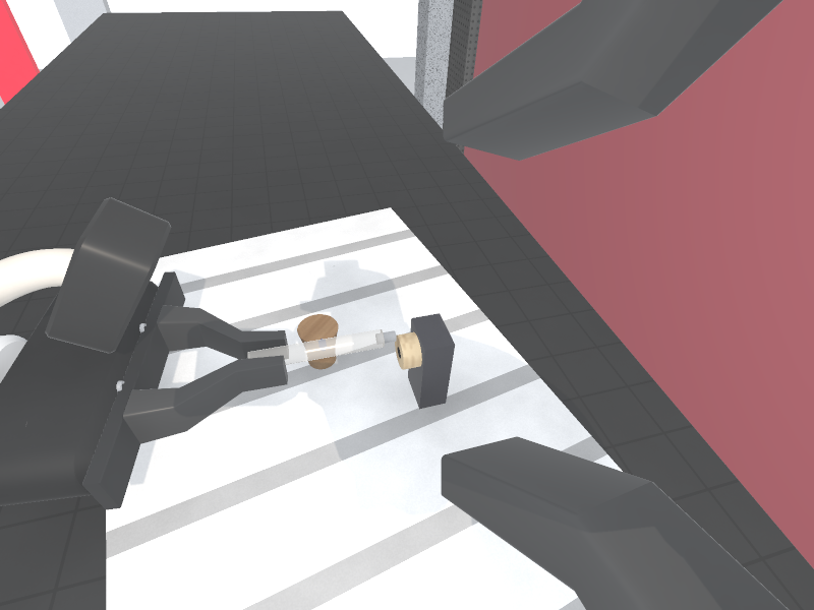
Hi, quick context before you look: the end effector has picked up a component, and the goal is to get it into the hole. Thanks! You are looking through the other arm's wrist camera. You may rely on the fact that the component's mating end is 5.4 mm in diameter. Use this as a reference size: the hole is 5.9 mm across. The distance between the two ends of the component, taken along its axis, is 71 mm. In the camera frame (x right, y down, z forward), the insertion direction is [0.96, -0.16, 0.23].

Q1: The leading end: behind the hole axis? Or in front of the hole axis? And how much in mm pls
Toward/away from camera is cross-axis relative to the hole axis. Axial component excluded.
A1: Unclear from this view: probably between 1 mm in front and 10 mm behind. A closer look or another angle would help.
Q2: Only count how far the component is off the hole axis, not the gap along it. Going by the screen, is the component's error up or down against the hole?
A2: The error is up on the screen.
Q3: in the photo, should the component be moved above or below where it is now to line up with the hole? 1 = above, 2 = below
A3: 2
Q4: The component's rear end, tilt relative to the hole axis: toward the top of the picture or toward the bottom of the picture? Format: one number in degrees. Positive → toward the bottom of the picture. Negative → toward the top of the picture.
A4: 0
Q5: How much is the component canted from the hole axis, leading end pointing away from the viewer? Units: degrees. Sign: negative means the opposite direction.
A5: 0
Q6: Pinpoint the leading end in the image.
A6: (395, 335)
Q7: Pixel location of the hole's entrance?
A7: (399, 352)
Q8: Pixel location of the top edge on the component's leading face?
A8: (394, 330)
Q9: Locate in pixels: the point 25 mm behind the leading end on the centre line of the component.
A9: (346, 344)
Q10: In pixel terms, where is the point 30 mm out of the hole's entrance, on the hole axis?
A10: (339, 364)
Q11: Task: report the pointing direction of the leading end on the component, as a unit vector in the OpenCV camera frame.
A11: [0.96, -0.16, 0.22]
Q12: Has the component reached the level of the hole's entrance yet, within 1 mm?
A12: yes
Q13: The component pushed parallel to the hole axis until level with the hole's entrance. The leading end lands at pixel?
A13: (395, 335)
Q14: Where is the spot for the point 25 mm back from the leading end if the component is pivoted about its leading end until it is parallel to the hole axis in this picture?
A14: (346, 344)
